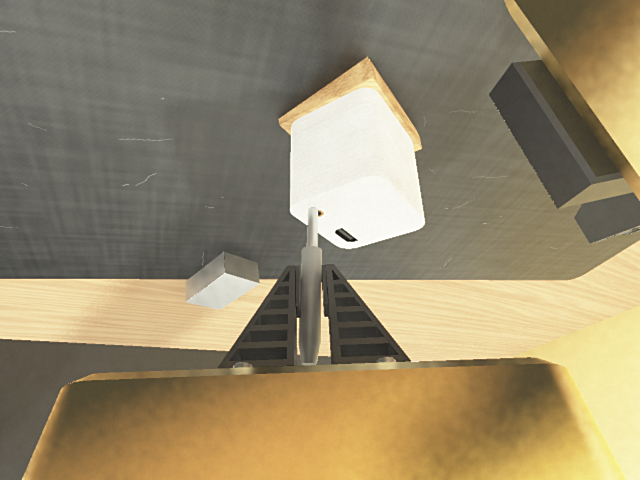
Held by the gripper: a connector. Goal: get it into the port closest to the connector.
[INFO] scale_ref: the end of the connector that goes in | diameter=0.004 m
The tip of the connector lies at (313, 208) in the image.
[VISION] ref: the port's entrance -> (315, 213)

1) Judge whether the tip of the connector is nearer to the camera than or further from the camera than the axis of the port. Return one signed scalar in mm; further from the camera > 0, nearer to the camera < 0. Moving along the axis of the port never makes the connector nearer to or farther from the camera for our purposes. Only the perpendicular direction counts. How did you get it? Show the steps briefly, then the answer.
Tip at (313, 208), port at (315, 213)
Gap along the axis ≈ 0.2 mm
Pushed straight in, it lands at (313, 208)
Its miss has a component of 5.4 px nearer to the camera
Scale that way ≈ 1.32 px/mm
Offset = 5.4 / 1.32 = 4.1 mm
So: -4.1
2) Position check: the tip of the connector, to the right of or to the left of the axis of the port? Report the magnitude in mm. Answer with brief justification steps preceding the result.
Tip at (313, 208), port at (315, 213)
Gap along the axis ≈ 0.2 mm
Pushed straight in, it lands at (313, 208)
Its miss has a component of 2.9 px to the left
Scale that way ≈ 2.55 px/mm
Offset = 2.9 / 2.55 = 1.1 mm
So: Left, 1.1 mm
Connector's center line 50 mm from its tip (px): (309, 336)
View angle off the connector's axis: 59 degrees
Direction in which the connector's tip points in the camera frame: [0.03, -0.89, 0.45]
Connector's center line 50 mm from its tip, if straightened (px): (314, 337)
